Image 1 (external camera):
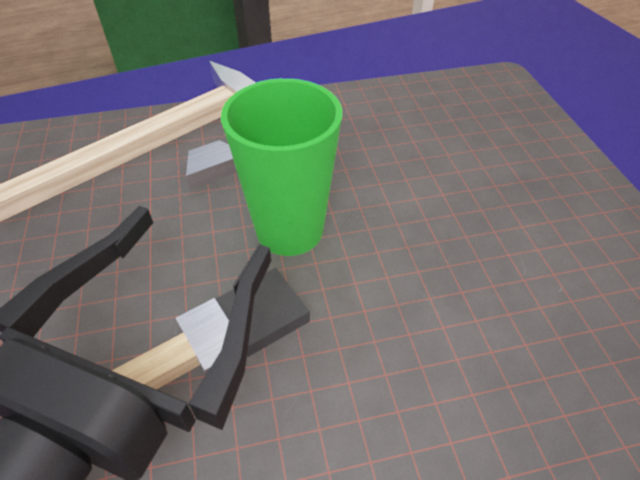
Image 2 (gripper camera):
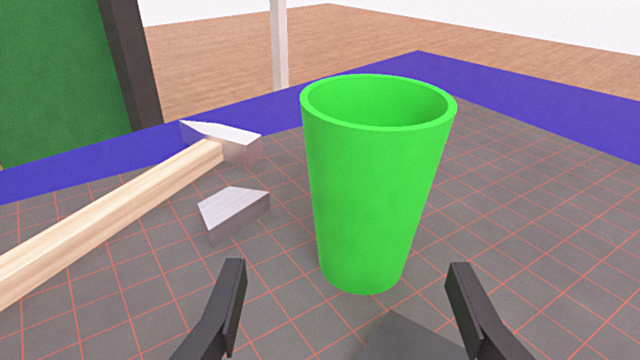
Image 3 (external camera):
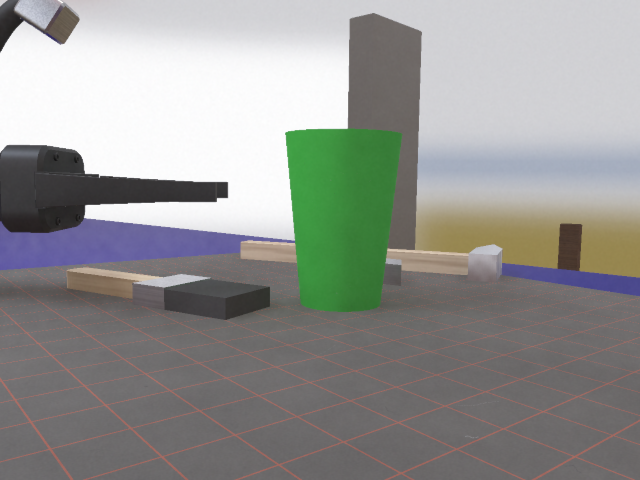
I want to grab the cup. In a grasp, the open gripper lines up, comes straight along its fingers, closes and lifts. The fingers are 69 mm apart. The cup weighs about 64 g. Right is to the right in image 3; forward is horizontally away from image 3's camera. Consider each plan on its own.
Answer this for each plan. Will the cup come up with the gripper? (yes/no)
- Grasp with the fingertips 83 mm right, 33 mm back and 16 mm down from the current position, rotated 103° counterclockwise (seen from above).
no
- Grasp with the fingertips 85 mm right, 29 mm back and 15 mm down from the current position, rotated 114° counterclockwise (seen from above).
no
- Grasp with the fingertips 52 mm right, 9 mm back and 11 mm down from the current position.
no
